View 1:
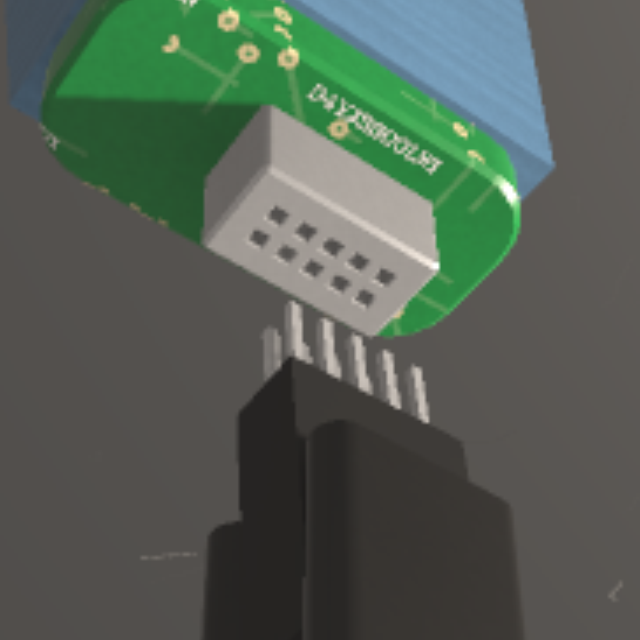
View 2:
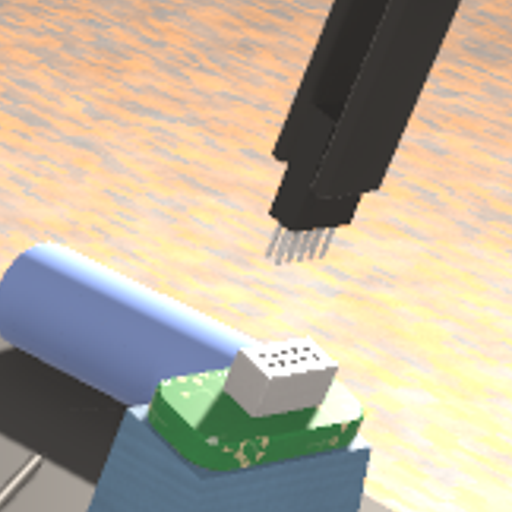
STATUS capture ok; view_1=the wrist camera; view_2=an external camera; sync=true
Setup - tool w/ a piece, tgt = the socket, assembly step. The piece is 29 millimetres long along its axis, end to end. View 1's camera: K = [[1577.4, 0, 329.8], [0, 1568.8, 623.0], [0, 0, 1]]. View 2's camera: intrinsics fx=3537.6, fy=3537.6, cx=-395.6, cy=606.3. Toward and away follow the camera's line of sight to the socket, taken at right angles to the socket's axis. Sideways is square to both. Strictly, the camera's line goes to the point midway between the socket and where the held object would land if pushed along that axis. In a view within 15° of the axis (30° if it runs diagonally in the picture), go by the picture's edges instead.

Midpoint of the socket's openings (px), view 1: [321, 258]
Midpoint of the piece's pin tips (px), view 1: [343, 351]
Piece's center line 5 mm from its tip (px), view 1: [348, 401]
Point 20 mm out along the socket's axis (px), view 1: [327, 440]
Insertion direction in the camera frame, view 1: [-0.02, -0.78, 0.63]
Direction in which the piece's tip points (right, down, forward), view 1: [-0.06, -0.77, 0.64]
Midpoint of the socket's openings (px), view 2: [289, 356]
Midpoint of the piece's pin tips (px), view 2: [294, 257]
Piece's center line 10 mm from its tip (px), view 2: [314, 206]
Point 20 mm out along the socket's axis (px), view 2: [330, 260]
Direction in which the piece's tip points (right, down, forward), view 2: [-0.23, 0.79, 0.57]
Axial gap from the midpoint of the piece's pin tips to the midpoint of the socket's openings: 17.3 mm
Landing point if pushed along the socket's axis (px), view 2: [259, 341]
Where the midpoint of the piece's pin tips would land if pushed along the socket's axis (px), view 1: [336, 196]
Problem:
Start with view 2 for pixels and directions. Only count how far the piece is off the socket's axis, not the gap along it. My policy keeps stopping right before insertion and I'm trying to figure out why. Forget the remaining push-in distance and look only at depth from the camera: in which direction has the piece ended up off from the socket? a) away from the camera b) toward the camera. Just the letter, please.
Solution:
a
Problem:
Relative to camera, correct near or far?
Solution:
Near
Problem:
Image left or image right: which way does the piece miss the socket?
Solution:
Image left
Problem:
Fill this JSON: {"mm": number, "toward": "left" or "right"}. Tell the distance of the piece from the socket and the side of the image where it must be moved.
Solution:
{"mm": 5.7, "toward": "right"}
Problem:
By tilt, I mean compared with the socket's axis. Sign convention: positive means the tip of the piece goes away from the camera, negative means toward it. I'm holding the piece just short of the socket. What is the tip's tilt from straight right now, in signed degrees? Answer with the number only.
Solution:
-2
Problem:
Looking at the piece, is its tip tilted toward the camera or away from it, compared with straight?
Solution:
toward
